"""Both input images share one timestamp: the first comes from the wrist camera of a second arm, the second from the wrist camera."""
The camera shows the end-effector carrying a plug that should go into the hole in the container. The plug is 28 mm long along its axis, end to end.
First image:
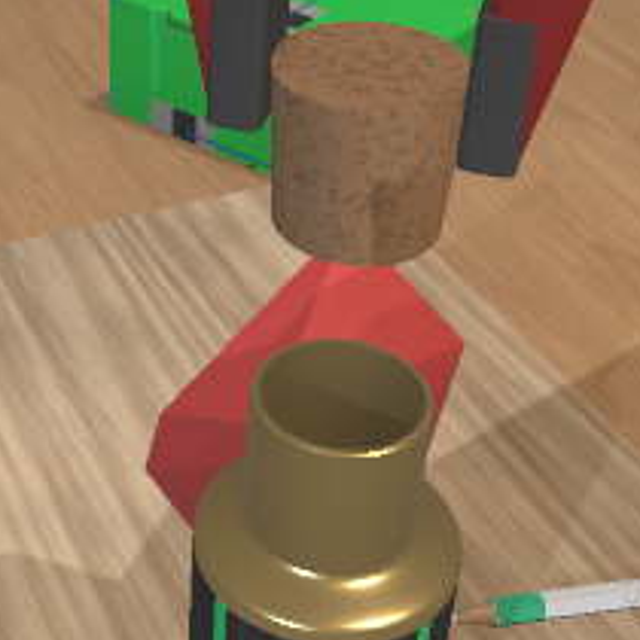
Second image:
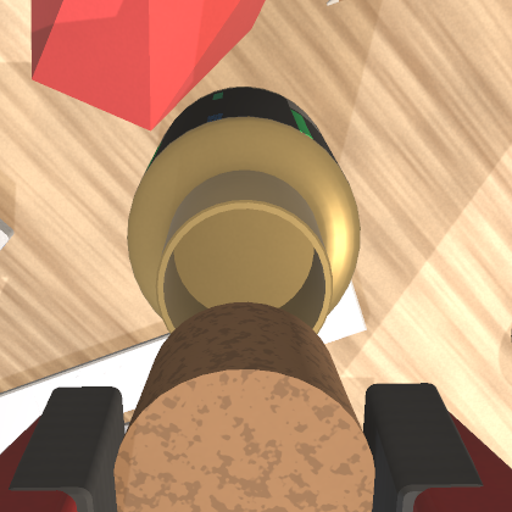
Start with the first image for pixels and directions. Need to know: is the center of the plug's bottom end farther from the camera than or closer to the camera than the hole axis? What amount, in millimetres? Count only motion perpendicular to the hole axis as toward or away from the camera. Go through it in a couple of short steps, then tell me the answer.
The first image: leading end at (355, 218), hole at (341, 393)
The second image: leading end at (243, 392), hole at (244, 290)
Let g be the gap along the axis, d the offset away from the first image's camera, and s the offset to the right in the first image
s ≈ -0.8 mm
In the first image it looks 28.5 mm out along the axis: 0.77 g + 0.64 d = 28.5
In the second image it looks 14.7 mm out along the axis: 0.3 g - 0.94 d - 0.15 s = 14.7
Solving: g = 39.4 mm, d = -2.9 mm
Final answer: 2.9 mm closer

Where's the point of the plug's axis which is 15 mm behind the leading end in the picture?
(364, 138)

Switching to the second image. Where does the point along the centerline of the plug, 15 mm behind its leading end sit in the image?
(243, 439)

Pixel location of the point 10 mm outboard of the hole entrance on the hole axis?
(244, 308)

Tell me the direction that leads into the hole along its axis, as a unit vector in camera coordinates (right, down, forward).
[0.02, -0.48, 0.88]

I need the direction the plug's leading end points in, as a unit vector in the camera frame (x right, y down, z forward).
[0.02, -0.48, 0.88]

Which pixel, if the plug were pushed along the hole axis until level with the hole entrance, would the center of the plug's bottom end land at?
(242, 306)

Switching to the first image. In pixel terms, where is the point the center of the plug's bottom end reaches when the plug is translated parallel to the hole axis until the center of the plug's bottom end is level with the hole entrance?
(336, 402)
